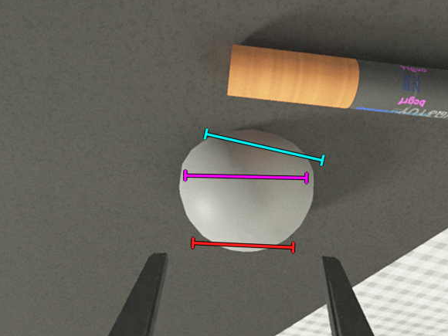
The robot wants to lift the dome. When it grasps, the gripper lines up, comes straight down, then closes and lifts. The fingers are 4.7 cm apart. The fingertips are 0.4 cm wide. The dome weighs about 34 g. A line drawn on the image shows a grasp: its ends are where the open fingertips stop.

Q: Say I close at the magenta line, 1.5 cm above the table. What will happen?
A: It slips out of the fingers as they lift.
